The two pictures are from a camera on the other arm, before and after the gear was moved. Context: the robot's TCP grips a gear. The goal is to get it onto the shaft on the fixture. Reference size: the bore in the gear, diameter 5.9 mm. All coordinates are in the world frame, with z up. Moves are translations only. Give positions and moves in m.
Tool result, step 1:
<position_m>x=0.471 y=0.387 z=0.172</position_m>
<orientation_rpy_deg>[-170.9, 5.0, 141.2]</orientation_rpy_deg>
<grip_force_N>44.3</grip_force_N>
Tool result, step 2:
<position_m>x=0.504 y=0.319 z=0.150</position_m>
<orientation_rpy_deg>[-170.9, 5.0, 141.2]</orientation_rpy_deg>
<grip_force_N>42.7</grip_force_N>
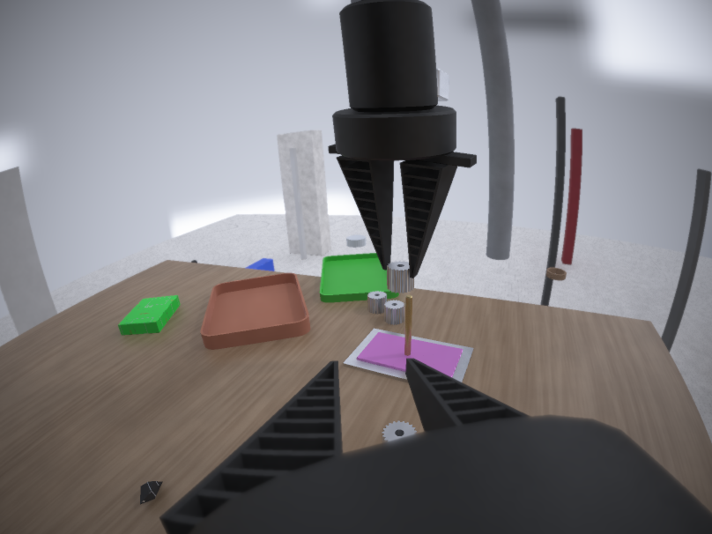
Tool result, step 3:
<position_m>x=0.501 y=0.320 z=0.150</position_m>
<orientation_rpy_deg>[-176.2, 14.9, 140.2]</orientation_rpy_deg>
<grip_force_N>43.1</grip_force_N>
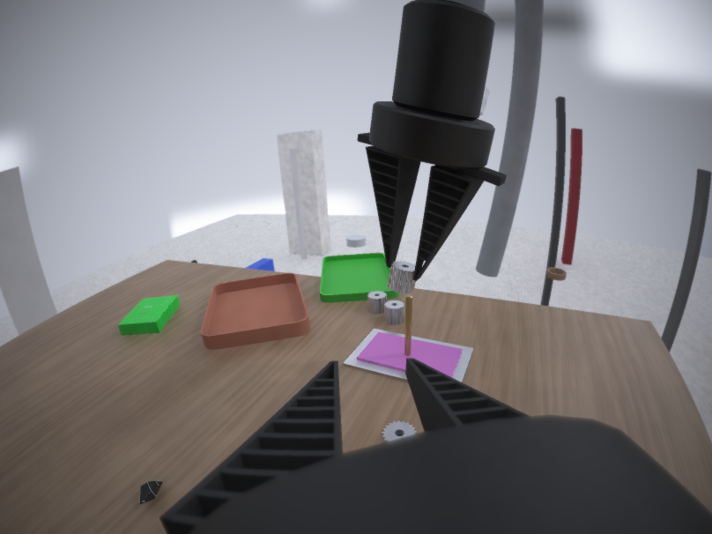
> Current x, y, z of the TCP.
x=0.501 y=0.320 z=0.150
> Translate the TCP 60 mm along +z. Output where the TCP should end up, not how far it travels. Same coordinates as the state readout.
x=0.501 y=0.320 z=0.210
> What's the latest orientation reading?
[-176.2, 14.9, 140.2]
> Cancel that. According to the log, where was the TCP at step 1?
x=0.471 y=0.387 z=0.172
